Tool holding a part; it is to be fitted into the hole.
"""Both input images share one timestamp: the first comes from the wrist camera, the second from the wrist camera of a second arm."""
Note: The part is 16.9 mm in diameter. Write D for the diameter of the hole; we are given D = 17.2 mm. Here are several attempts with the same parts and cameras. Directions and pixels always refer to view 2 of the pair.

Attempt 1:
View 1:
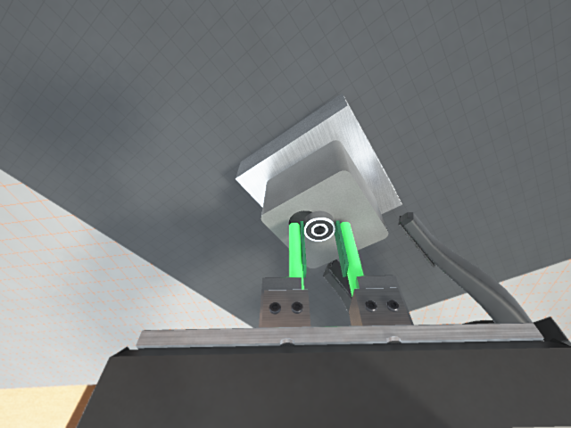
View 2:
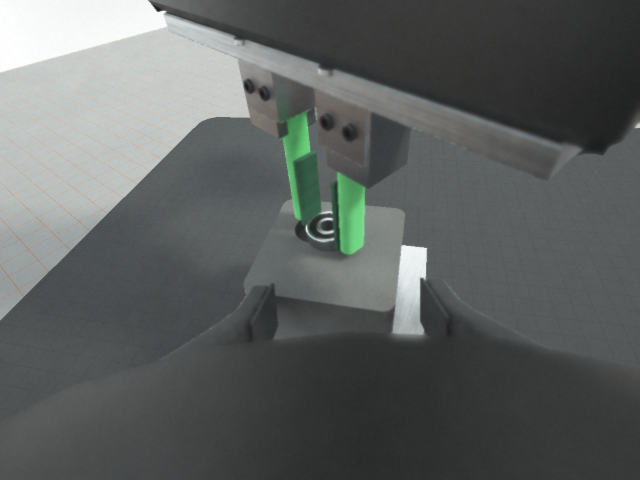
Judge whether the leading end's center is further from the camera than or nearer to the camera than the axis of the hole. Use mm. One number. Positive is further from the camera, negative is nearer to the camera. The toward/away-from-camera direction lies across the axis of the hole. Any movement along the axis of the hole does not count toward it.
-5.8
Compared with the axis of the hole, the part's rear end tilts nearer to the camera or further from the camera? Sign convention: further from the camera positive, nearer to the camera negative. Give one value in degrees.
-2
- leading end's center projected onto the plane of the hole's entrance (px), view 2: [328, 236]

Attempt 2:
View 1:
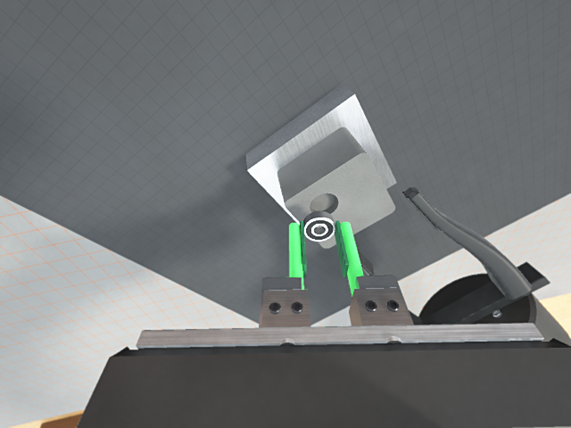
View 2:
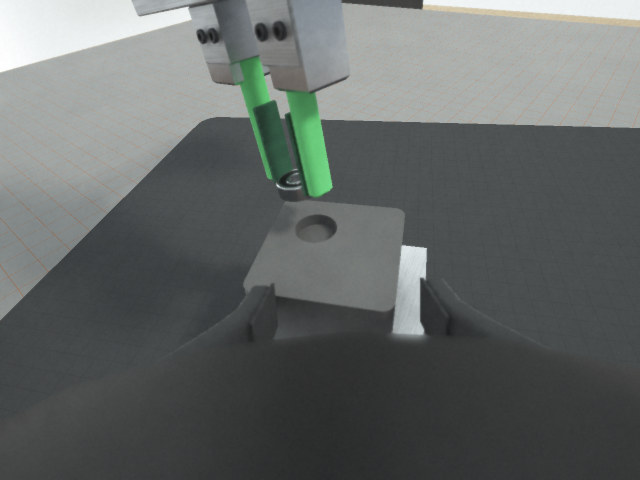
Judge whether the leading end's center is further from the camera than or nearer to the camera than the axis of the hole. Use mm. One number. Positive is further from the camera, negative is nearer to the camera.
6.0
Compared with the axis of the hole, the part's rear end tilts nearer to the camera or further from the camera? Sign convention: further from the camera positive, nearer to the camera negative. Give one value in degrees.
8
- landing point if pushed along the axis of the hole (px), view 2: [305, 219]

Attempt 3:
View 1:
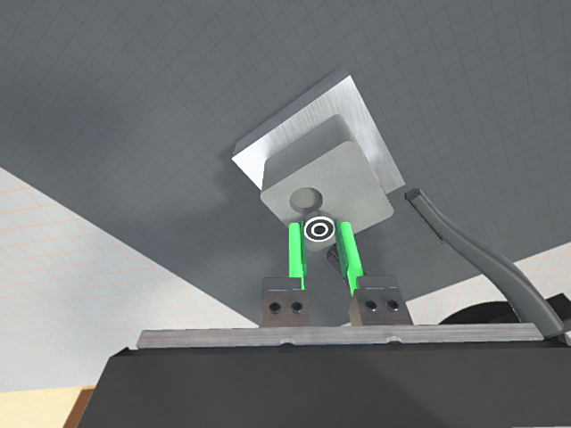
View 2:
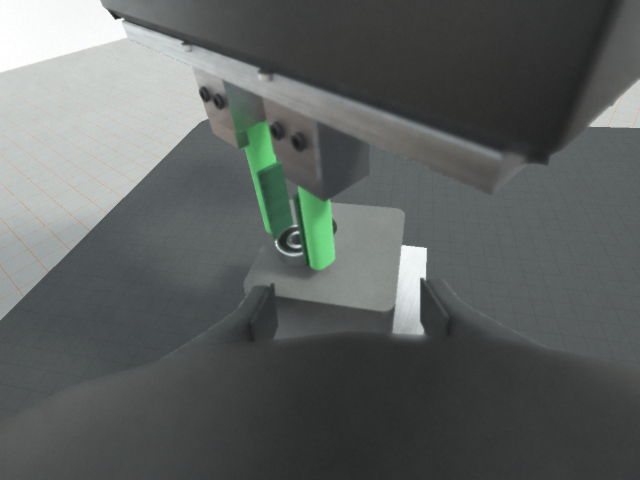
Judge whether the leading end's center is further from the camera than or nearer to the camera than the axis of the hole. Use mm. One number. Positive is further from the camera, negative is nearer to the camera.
-13.3
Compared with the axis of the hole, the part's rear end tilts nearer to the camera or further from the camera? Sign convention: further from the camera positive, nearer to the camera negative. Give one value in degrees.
1
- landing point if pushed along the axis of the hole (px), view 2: [300, 253]

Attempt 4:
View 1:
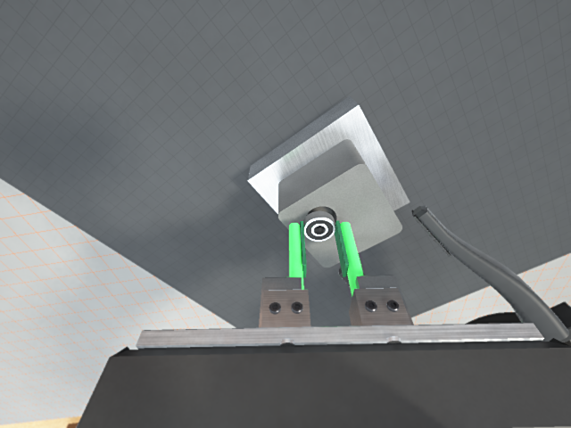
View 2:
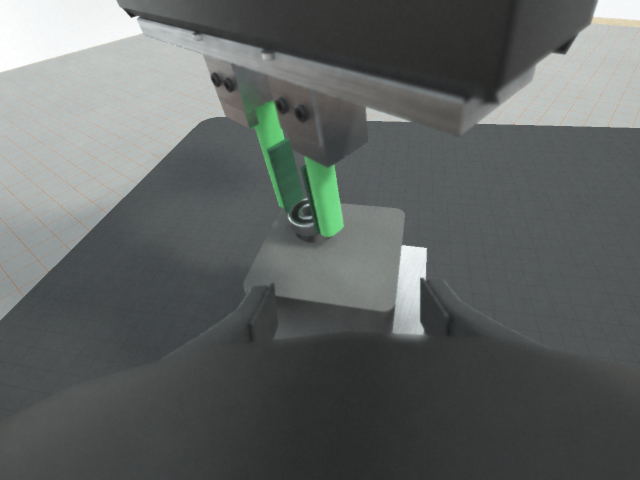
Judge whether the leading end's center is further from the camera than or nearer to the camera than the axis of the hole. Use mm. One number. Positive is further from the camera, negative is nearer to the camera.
1.1
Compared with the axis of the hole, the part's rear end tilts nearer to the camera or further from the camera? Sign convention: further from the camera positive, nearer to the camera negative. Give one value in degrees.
-2
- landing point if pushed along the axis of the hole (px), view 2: [312, 226]
